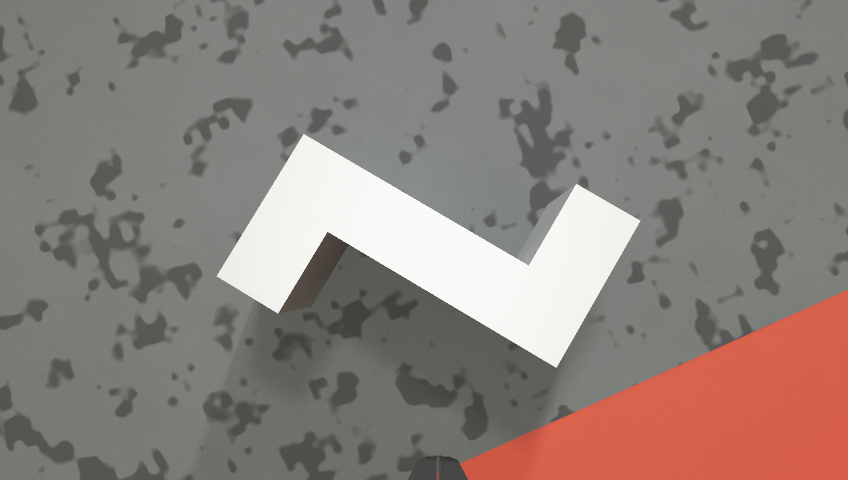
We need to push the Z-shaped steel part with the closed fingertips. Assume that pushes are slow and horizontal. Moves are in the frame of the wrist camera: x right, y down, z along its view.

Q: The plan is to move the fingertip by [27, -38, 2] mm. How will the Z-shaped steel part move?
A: It slides, and turns counterclockwise by about 15° (seen from above).

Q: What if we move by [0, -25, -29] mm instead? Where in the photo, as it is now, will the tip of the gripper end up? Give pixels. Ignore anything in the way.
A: [441, 387]

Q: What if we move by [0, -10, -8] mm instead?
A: [438, 431]

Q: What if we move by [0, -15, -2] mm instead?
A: [438, 399]

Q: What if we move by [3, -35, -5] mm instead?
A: [449, 316]

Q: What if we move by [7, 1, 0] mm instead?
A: [469, 467]
